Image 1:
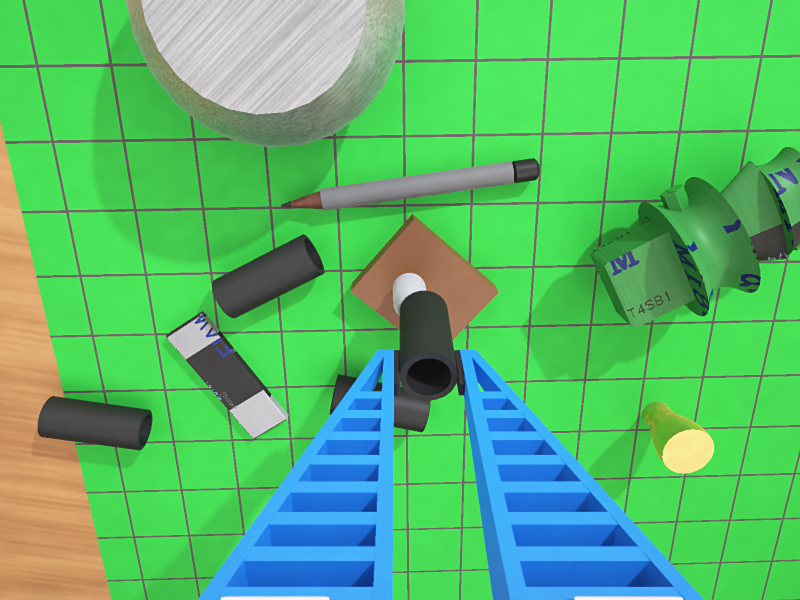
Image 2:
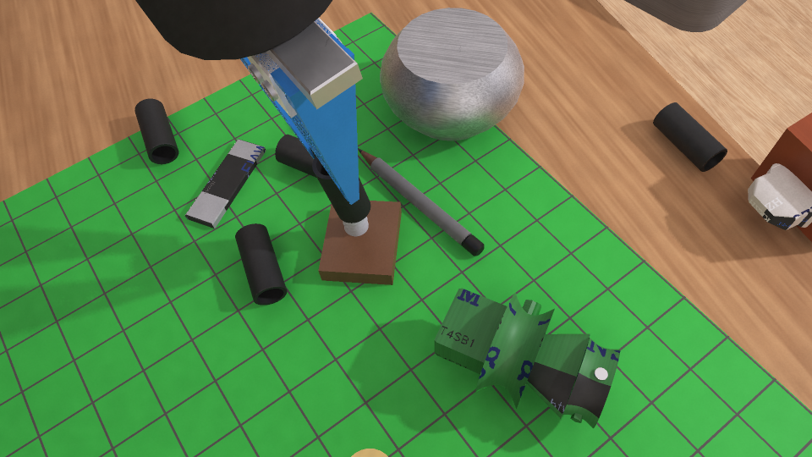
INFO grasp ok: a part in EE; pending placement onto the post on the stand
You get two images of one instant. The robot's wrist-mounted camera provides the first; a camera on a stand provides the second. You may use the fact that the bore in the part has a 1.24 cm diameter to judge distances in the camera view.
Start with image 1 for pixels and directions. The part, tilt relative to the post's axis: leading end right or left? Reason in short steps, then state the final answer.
Leading end at (423, 311)
30 mm back along its center line: (427, 362)
If it were straight, that would be at (430, 349)
The difference has a component of 4.9 px left
At about 3.54 px/mm, that's 4.9 / 3.54 = 1.4 mm
Its rear end leans asin(1.4 / 30) = 3° that way, so its leading end points right
=> Right
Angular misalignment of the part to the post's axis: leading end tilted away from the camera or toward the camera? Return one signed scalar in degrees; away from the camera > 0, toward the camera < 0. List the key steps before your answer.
If it were straight, the part would be seen about 21° from end-on
It's seen about 29° from end-on
Its rear end leans 29 - 21 = 8° away from the camera, so its leading end points toward the camera
=> -8
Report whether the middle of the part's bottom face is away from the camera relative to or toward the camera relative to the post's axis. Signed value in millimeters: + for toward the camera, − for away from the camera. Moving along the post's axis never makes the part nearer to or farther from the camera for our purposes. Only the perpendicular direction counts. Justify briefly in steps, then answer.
Image 1: leading end at (423, 311), post at (411, 308)
Image 2: leading end at (354, 208), post at (351, 203)
Let g be the gap along the axis, d the offset away from image 1's camera, and s the offset to the right in image 1
s ≈ 3.6 mm
In image 1 it looks 1.7 mm out along the axis: 0.36 g + 0.93 d - 0.02 s = 1.7
In image 2 it looks -2.4 mm out along the axis: 0.58 g - 0.43 d - 0.7 s = -2.4
Solving: g = 1.3 mm, d = 1.4 mm
=> -1.4
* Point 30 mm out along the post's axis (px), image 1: (416, 345)
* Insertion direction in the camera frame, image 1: [-0.02, -0.34, 0.94]
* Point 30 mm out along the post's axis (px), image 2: (342, 163)
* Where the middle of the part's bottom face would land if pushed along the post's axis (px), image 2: (354, 209)
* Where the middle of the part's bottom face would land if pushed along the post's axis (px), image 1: (423, 310)
